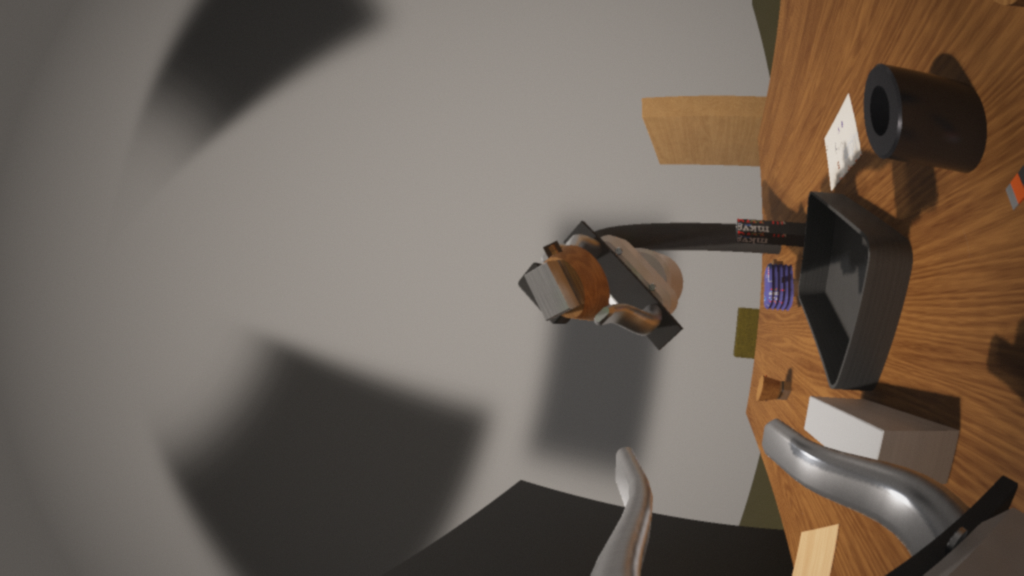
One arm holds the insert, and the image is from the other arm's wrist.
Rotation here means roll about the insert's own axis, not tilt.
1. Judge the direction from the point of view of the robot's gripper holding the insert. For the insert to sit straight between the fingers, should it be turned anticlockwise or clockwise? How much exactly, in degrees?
17.7° clockwise
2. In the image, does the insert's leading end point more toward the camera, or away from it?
toward
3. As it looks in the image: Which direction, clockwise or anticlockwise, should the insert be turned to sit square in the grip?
anticlockwise
